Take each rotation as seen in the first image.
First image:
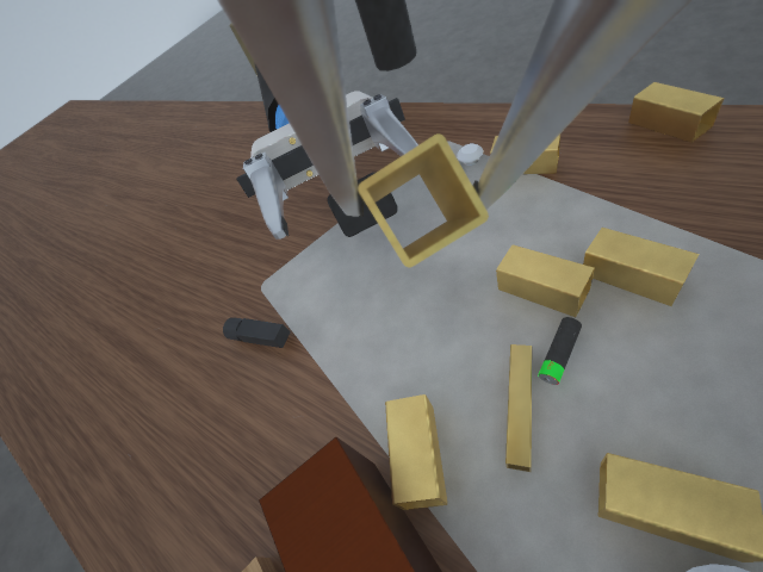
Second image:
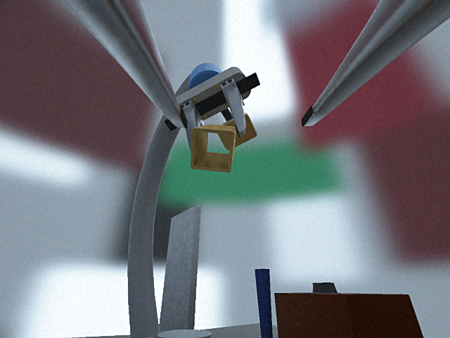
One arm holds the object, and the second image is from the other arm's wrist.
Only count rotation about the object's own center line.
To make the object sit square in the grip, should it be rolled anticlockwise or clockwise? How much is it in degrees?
31° clockwise
